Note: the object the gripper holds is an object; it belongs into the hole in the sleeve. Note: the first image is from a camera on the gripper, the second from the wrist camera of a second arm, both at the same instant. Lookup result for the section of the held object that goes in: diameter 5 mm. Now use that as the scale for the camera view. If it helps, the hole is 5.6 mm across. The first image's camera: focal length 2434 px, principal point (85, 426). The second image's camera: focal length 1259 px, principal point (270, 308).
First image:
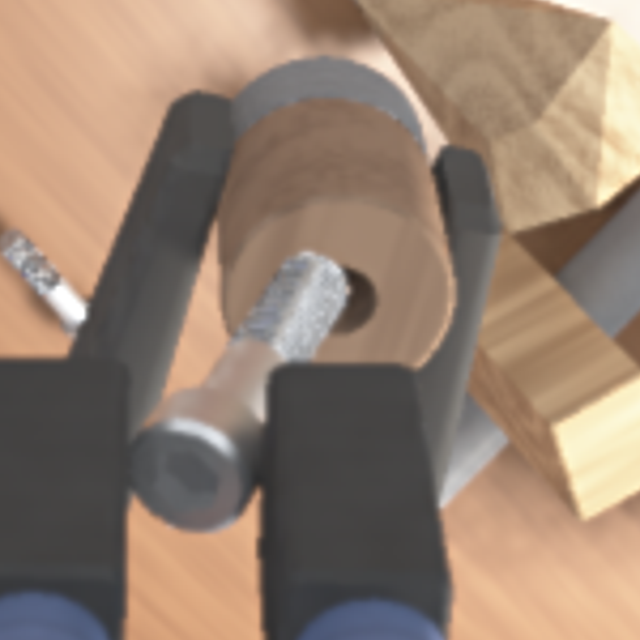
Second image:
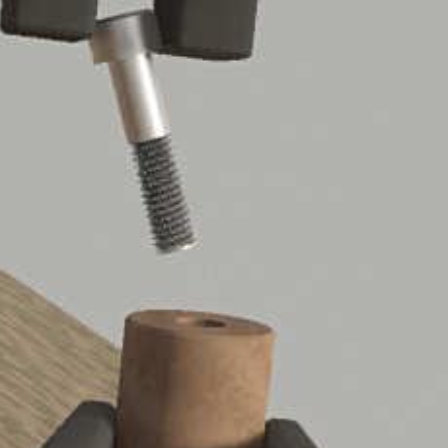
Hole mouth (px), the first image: (337, 301)
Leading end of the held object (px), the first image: (312, 285)
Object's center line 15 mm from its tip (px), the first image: (243, 392)
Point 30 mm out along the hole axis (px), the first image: (368, 548)
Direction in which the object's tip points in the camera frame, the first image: [0.36, -0.49, 0.80]
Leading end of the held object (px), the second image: (175, 248)
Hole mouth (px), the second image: (201, 322)
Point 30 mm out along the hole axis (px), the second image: (230, 42)
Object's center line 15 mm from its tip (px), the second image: (143, 115)
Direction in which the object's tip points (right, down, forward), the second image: [0.22, 0.95, 0.21]
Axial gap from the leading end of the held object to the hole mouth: 7.3 mm
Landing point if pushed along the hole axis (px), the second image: (169, 312)
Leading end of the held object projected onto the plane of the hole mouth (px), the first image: (306, 233)

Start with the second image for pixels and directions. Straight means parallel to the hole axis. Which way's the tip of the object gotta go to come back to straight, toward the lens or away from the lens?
Toward

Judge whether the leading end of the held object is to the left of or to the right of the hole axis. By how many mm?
3.6 mm left

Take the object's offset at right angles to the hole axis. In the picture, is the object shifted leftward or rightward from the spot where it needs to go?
It's shifted leftward.

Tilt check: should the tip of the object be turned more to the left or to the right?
left

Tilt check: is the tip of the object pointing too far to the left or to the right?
right

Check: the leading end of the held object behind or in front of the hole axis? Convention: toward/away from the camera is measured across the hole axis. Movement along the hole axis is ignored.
Behind

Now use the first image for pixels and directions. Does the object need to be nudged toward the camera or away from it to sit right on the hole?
Away from it

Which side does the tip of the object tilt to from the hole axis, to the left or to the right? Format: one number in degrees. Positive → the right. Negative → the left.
19

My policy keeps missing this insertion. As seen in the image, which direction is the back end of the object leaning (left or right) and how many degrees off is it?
Left, 19 degrees

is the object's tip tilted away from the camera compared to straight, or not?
yes

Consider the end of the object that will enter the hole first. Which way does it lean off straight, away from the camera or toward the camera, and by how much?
Away from the camera, 4°
